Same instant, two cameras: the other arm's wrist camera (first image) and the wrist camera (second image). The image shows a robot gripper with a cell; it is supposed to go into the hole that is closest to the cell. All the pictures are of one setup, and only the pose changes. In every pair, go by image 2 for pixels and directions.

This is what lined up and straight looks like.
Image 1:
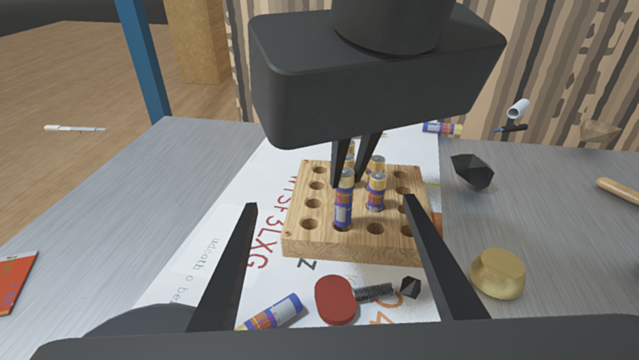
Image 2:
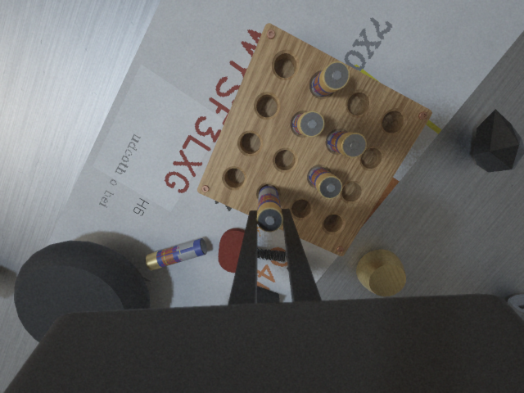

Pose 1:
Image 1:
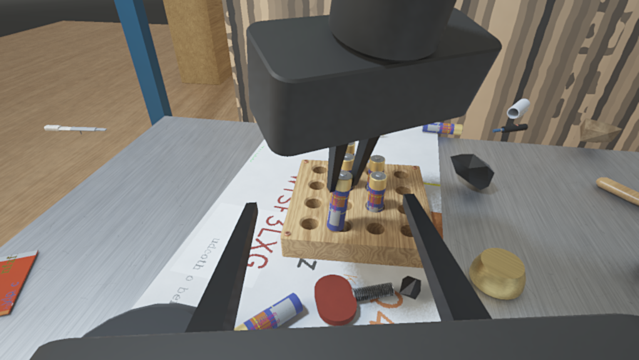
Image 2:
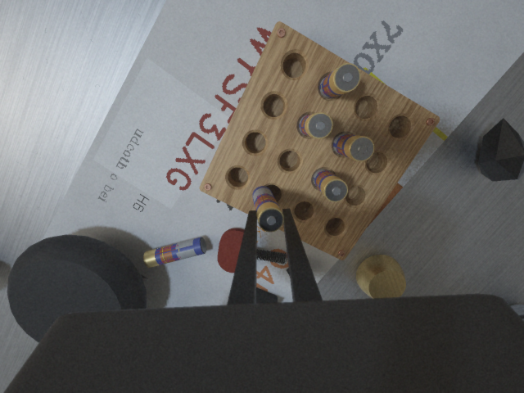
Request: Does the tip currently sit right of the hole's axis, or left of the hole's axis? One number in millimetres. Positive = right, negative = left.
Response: -7
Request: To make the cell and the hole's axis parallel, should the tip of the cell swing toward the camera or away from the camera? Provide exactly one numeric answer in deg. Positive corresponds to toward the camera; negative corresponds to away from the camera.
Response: 0
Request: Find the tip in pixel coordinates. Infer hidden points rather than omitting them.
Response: (262, 195)
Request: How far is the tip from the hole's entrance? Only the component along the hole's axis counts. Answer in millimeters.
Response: 1 mm
